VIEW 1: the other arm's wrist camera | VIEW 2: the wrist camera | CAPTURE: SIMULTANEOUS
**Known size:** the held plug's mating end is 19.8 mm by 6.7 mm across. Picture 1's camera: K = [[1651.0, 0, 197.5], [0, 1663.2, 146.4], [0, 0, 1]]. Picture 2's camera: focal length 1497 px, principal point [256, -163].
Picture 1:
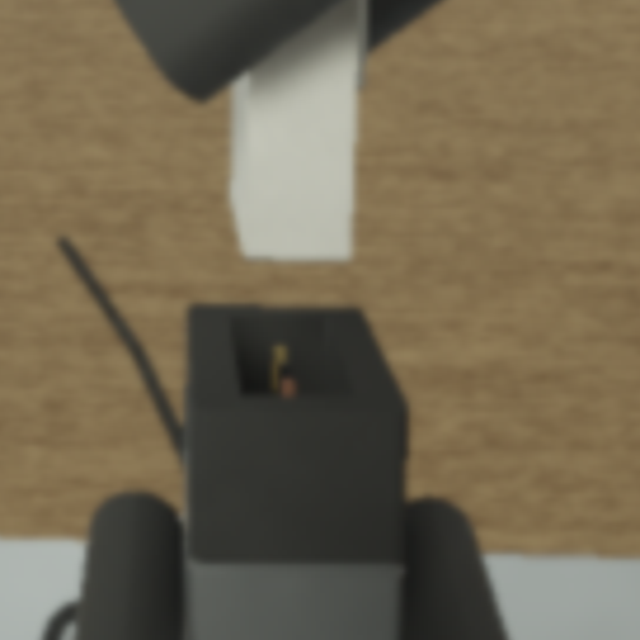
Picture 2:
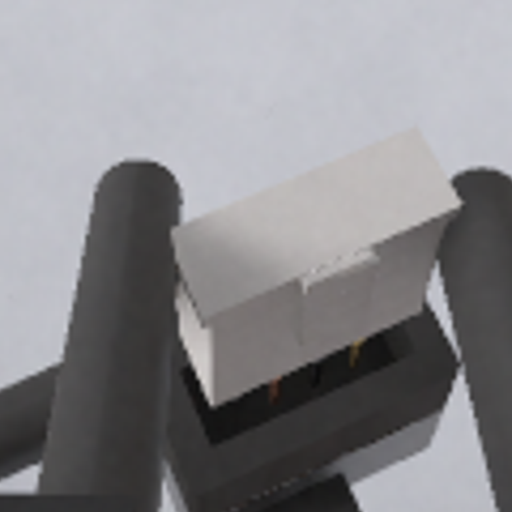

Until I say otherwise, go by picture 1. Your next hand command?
It's lined up and straight, so guide it straight in.
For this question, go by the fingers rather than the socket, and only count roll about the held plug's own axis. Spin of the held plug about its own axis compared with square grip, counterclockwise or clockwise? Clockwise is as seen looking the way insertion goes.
Counterclockwise
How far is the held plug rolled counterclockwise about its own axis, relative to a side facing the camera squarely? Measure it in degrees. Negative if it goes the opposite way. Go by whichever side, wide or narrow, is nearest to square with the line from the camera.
5
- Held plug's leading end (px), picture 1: [285, 230]
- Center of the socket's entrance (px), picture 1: [286, 352]
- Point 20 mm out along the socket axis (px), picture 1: [294, 65]
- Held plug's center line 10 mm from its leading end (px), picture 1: [289, 85]
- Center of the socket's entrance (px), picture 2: [298, 361]
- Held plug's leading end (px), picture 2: [301, 324]
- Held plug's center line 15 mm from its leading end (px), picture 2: [309, 256]
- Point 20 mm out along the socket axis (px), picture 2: [309, 277]
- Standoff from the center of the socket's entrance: 9 mm
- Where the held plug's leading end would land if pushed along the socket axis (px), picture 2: [297, 358]
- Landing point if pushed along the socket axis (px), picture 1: [282, 352]
